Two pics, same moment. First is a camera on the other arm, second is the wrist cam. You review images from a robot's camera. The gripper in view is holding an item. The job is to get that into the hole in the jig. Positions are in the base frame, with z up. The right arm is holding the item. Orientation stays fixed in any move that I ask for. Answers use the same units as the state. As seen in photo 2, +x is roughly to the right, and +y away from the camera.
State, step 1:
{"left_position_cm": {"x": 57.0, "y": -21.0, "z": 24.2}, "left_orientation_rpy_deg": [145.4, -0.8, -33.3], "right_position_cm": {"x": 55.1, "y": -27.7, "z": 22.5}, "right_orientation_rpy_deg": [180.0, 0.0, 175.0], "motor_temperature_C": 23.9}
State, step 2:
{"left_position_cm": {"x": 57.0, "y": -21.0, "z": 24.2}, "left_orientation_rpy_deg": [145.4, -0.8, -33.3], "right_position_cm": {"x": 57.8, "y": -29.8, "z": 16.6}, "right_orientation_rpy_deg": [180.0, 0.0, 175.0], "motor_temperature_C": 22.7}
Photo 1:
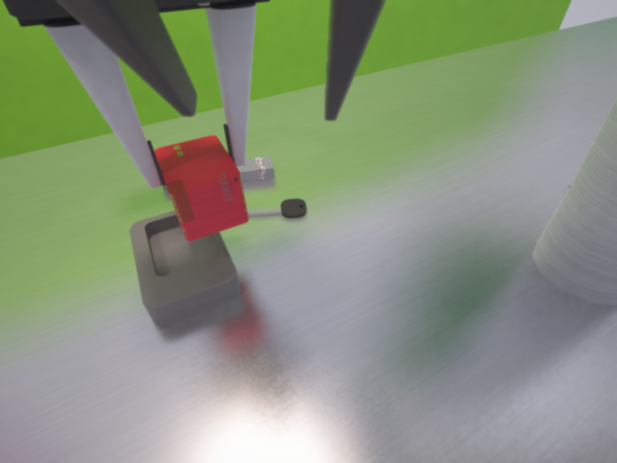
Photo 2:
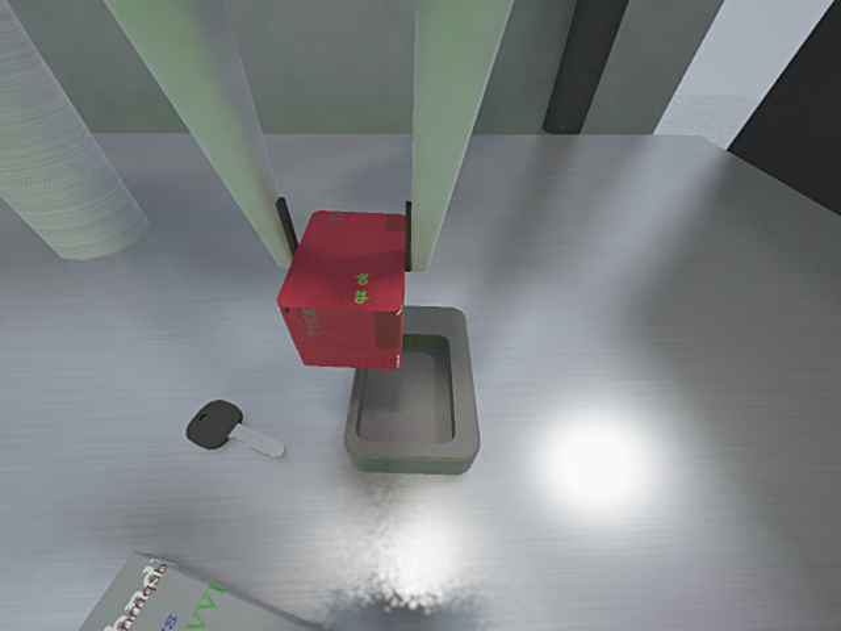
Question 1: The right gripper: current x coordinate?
57.8 cm
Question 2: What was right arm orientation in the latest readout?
[180.0, 0.0, 175.0]
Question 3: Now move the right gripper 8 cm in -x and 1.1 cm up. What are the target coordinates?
{"x": 49.8, "y": -29.8, "z": 17.7}
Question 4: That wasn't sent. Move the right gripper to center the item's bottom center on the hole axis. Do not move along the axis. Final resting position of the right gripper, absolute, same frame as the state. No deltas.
{"x": 60.0, "y": -31.5, "z": 16.6}
